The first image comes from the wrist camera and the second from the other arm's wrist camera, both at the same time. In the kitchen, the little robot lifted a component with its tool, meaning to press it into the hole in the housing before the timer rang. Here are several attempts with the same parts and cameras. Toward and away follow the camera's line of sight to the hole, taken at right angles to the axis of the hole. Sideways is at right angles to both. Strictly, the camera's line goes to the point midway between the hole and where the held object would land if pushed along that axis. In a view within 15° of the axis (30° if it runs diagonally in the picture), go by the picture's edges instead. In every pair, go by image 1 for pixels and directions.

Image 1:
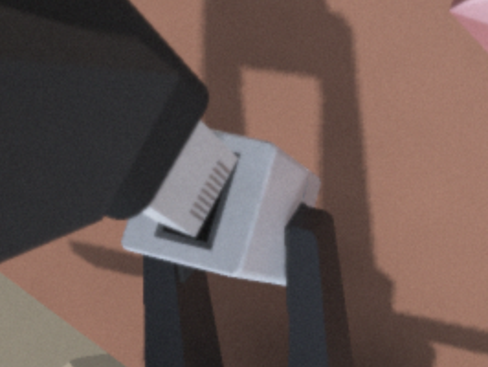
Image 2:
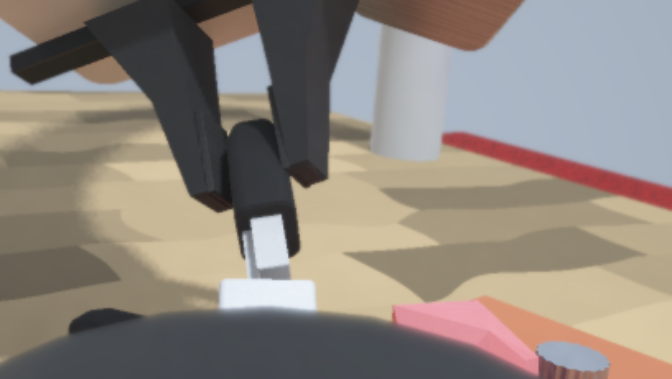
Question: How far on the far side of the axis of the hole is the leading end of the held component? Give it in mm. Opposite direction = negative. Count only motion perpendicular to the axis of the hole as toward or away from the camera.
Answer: -2.1

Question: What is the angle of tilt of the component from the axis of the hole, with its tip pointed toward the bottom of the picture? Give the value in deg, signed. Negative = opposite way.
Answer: 9

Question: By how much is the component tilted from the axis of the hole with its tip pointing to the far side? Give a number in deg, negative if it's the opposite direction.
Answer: -7
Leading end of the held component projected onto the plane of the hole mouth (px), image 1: (212, 196)
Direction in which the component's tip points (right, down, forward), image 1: [0.20, 0.44, 0.88]

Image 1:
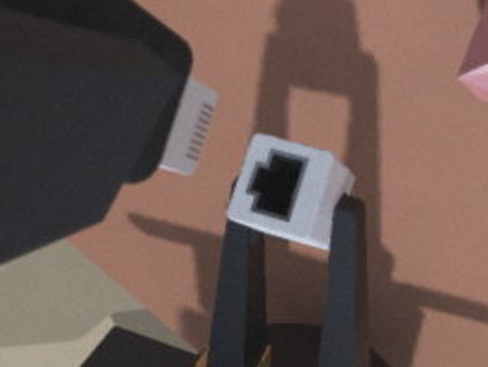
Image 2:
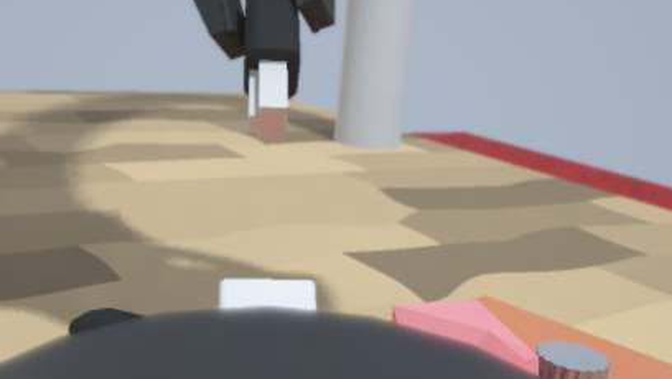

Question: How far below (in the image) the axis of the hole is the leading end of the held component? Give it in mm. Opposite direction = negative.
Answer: 1.6

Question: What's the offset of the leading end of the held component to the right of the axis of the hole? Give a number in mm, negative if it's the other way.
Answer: 1.5

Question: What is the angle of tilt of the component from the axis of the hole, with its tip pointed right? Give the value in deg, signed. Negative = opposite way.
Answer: 1

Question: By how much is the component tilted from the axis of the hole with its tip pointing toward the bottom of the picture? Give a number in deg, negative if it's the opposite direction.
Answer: -3
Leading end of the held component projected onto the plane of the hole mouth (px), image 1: (286, 192)
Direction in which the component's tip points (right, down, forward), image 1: [0.13, 0.19, 0.97]

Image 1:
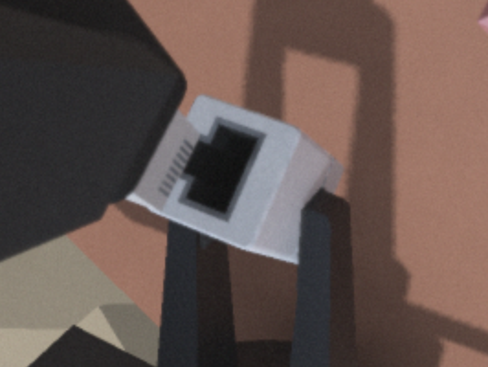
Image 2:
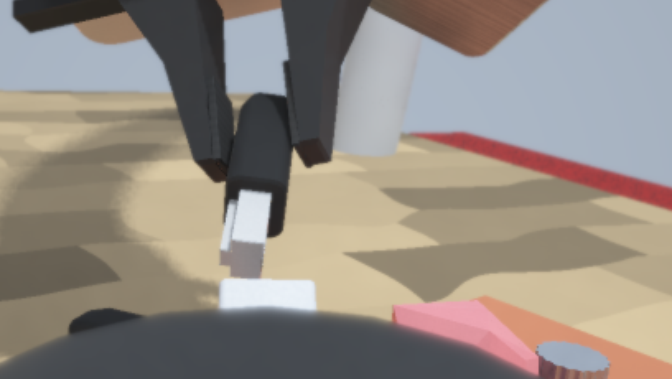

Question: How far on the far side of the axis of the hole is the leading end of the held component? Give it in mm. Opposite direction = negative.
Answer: 3.8

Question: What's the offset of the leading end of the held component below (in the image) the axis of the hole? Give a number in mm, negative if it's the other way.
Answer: 3.3

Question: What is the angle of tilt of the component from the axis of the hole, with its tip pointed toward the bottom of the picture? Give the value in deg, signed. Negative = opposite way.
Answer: 8

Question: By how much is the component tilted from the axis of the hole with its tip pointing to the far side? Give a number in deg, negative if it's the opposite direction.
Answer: 6
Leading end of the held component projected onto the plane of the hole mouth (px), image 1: (190, 178)
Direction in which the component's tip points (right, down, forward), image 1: [0.03, 0.35, 0.94]
